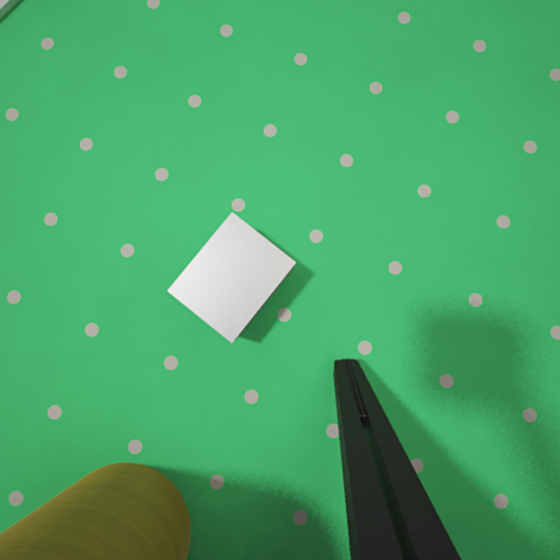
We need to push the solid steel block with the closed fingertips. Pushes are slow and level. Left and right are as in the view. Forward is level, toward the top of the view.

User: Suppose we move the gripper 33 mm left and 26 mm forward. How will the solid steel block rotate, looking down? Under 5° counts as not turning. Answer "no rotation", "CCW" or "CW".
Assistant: no rotation
